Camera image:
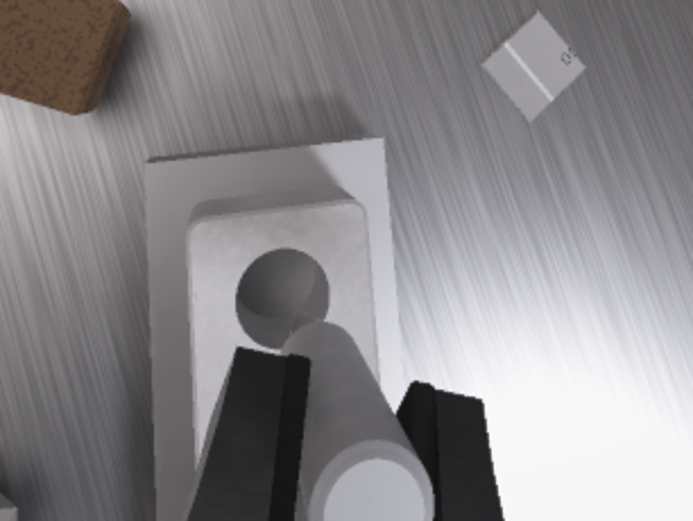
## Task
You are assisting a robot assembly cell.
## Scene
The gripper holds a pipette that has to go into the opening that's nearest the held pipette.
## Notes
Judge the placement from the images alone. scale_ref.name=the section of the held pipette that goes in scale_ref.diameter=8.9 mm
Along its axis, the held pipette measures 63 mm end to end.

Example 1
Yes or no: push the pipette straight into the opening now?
Yes. It's lined up and straight, so guide it straight in.

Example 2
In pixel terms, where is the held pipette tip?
(301, 318)

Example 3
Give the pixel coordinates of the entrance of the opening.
(283, 298)

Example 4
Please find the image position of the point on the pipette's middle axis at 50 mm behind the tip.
(350, 451)

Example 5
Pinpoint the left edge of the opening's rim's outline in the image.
(235, 300)

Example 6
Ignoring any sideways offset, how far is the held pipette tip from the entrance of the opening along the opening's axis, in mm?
Unclear when looking along the axis: probably 16 to 34 mm. A look from the side would settle it.

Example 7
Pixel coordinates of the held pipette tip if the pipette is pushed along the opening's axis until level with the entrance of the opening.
(288, 283)

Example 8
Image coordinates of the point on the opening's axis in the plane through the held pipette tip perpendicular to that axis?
(295, 336)
